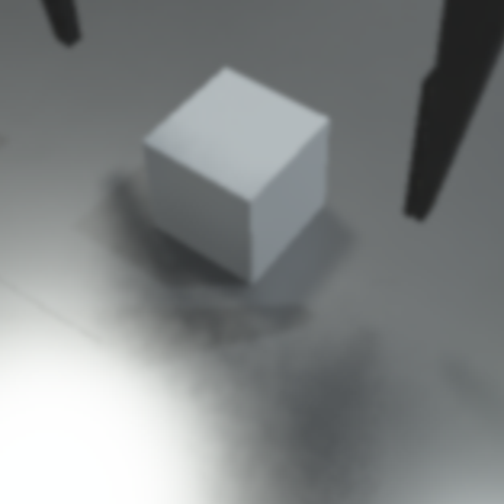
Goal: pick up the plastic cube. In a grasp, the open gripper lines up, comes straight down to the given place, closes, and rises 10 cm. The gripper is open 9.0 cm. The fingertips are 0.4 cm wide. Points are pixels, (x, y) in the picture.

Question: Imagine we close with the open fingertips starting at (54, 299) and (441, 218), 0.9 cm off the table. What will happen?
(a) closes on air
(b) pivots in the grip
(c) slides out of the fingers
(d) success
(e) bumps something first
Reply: c
